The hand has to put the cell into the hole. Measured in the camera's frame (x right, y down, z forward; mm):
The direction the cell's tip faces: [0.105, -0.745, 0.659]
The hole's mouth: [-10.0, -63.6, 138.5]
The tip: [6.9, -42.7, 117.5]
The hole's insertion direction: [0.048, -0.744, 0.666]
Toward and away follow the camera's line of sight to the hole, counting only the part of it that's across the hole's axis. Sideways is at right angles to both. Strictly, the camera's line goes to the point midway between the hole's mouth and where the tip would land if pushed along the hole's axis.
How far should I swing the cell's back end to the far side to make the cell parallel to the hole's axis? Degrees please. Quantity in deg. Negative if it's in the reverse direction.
-1
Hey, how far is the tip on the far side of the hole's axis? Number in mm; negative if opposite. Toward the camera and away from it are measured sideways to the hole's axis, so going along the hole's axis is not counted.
-4.0
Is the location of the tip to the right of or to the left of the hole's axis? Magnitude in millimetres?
right, 17.9 mm
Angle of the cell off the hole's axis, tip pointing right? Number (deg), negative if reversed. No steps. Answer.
3
